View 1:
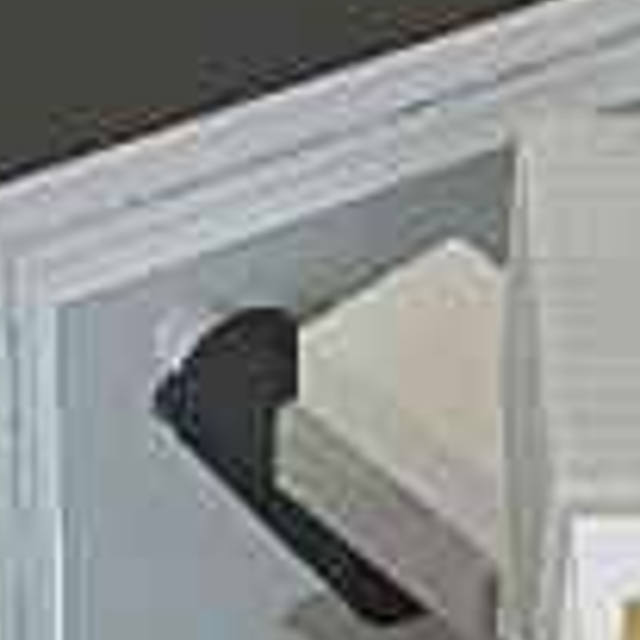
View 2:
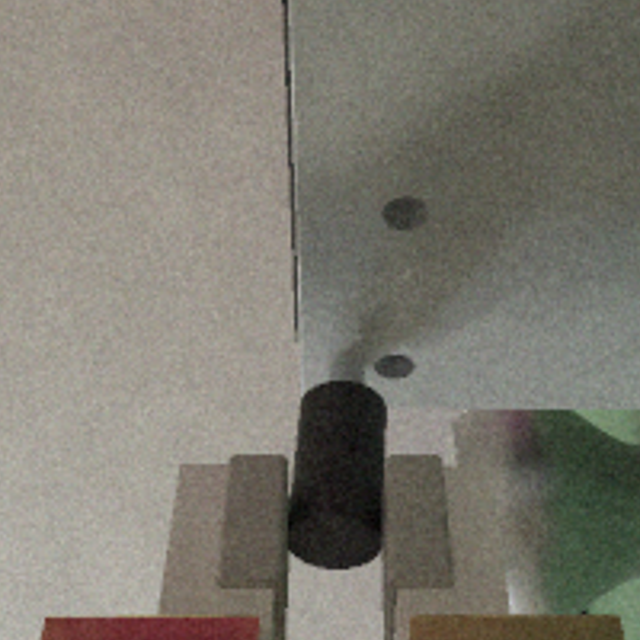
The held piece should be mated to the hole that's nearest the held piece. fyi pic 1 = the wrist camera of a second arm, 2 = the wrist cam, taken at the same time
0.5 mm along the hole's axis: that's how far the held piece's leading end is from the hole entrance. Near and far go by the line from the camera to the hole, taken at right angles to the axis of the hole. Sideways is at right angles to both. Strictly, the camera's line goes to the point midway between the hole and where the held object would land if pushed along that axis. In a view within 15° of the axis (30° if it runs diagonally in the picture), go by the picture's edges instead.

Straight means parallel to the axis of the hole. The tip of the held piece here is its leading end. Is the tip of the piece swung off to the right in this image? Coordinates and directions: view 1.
No.
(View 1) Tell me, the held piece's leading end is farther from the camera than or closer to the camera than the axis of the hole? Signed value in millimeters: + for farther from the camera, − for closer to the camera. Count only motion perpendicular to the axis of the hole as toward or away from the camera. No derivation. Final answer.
-7
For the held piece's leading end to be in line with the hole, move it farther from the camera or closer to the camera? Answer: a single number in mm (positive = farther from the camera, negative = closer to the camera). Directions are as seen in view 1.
7
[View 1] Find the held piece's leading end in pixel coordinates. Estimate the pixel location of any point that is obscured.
[183, 328]
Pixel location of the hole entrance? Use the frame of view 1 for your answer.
[185, 394]
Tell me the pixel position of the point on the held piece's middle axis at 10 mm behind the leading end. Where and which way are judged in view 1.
[257, 398]
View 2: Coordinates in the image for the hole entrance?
[394, 366]
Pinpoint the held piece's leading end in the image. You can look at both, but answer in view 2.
[345, 370]
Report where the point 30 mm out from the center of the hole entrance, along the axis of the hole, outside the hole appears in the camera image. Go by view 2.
[400, 552]
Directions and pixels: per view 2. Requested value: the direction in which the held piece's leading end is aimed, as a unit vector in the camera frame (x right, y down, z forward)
[0.03, -0.71, 0.70]
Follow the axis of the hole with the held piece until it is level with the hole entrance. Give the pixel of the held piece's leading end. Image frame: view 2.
[345, 368]
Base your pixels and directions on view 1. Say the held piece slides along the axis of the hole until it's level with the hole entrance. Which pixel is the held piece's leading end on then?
[180, 324]
